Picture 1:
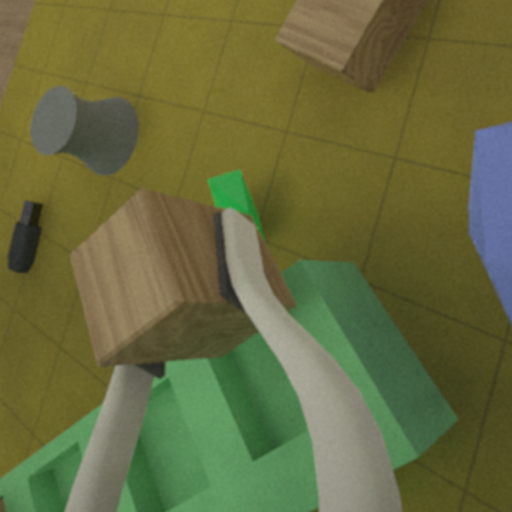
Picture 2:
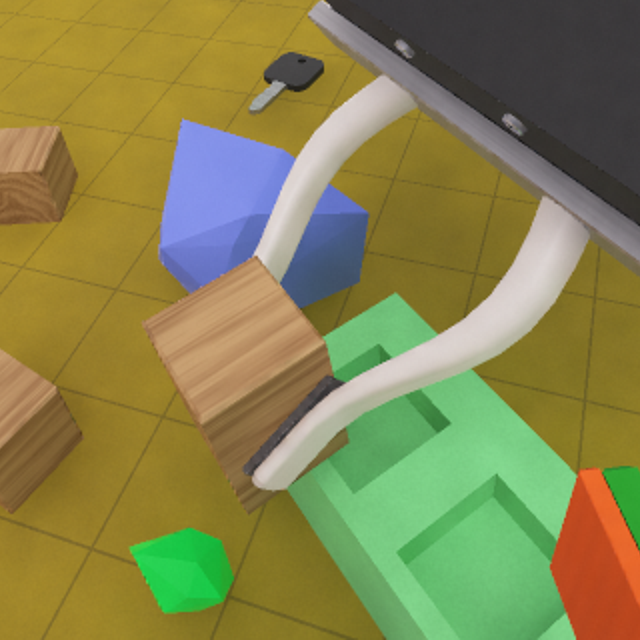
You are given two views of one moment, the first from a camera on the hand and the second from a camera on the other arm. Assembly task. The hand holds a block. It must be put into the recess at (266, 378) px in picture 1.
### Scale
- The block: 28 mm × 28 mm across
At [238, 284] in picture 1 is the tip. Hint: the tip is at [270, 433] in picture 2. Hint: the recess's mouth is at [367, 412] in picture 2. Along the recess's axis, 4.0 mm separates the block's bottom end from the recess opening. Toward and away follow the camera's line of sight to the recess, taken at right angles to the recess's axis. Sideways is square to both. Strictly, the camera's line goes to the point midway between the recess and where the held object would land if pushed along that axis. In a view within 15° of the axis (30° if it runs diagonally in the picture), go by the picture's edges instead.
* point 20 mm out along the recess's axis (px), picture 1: [225, 390]
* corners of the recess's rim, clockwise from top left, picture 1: [204, 351], [278, 298], [341, 411], [252, 462]
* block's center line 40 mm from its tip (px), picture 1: [136, 276]
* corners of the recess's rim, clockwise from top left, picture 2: [286, 402], [378, 343], [451, 423], [353, 494]
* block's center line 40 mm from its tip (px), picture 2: [236, 345]
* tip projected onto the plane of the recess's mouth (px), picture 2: [272, 441]
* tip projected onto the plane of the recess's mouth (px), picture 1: [245, 284]
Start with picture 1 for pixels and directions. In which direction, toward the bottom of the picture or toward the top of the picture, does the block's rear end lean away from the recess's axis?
up
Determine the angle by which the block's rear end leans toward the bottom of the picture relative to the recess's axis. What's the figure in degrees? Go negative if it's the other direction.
-4
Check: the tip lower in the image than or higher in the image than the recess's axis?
higher
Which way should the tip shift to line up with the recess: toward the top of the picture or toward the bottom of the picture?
down
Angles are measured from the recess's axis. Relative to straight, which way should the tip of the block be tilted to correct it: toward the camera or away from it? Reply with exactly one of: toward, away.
away
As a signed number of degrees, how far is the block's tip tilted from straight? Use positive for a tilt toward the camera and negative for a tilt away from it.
+3°
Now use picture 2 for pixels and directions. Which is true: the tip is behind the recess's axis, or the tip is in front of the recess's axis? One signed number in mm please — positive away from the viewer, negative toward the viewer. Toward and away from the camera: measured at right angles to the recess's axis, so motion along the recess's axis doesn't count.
-3
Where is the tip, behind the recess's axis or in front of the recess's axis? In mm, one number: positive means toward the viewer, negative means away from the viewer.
3
